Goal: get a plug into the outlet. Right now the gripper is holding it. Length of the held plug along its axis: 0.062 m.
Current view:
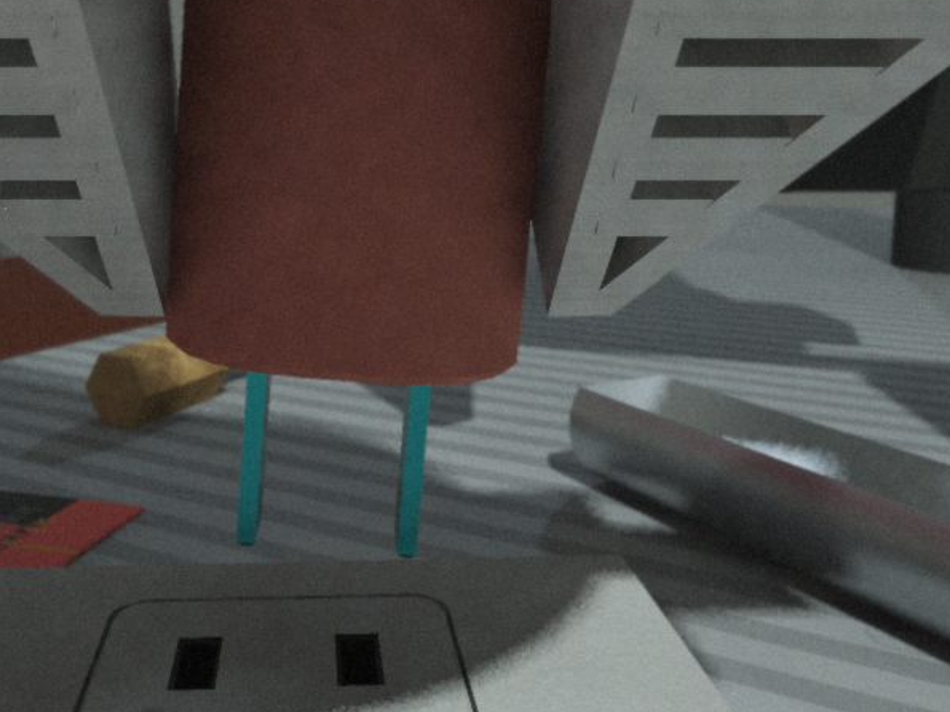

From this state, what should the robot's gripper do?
Tilt the plug's upper end 5° left, pivoting on its tip. Turn it 3° counterclockwise, as seen from its upper end. Shift the plug 4.0 mm left and 4.6 mm closer to the camera. Then slide it straight in.
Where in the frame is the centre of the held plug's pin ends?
(326, 538)
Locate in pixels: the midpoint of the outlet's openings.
(277, 660)
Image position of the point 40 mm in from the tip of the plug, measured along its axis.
(365, 40)
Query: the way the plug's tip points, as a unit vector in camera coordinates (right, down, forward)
[-0.08, 0.99, 0.14]
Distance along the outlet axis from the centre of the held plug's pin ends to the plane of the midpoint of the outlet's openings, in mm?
8.1 mm
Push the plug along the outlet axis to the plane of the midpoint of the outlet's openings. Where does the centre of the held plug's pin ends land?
(327, 631)
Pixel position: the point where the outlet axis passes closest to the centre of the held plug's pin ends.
(276, 562)
